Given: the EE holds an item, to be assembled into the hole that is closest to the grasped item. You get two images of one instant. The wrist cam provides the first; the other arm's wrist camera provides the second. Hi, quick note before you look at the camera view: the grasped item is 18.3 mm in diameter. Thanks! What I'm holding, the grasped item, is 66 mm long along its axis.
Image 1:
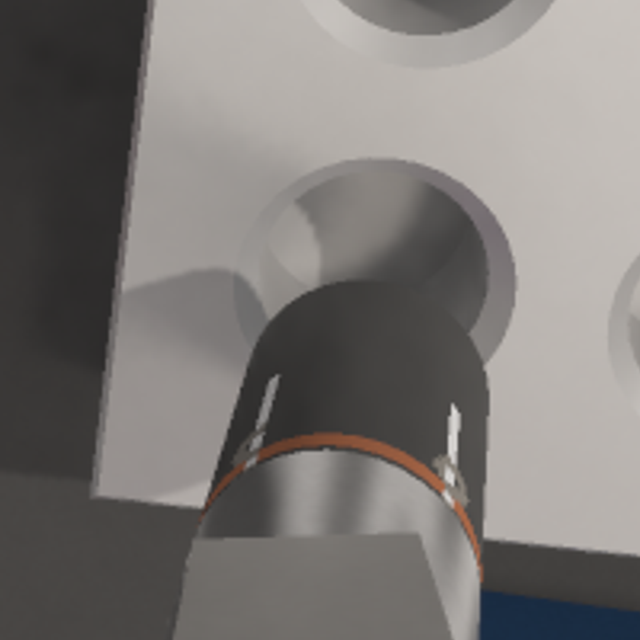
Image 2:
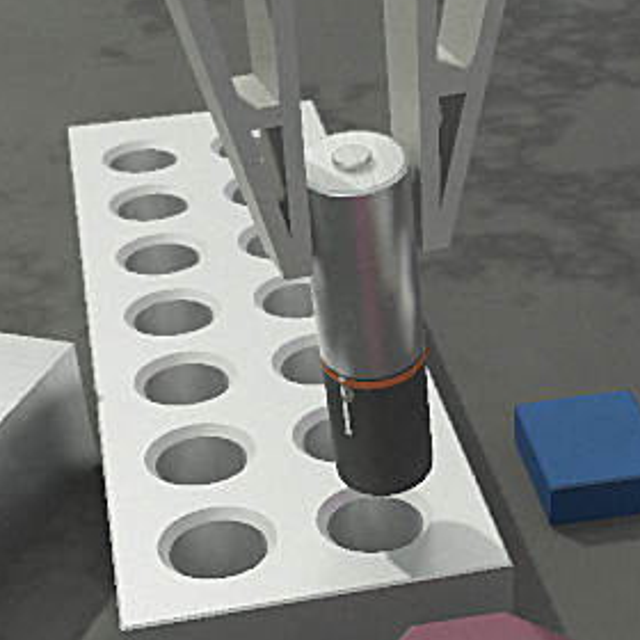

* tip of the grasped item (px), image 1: (367, 392)
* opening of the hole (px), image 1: (374, 288)
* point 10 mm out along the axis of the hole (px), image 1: (382, 348)
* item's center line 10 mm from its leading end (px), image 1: (356, 452)
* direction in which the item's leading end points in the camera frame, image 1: [0.14, -0.20, 0.97]
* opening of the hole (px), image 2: (374, 516)
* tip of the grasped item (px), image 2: (384, 463)
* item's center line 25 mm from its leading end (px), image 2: (373, 359)
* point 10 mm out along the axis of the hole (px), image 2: (371, 474)
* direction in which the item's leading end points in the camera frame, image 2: [0.04, 0.68, 0.73]
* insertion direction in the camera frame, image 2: [0.02, 0.78, 0.63]
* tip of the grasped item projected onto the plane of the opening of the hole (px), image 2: (388, 517)
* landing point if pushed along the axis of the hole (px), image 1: (358, 314)
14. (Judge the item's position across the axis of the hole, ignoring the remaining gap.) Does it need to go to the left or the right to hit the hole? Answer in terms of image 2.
left
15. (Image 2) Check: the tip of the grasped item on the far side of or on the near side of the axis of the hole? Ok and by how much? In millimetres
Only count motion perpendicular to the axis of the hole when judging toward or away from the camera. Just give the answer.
0.6 mm to the near side
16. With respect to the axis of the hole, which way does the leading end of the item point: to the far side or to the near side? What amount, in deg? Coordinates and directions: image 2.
8° to the far side
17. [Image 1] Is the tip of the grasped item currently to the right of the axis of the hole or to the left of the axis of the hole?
left
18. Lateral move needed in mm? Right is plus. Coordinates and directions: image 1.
1.5 mm
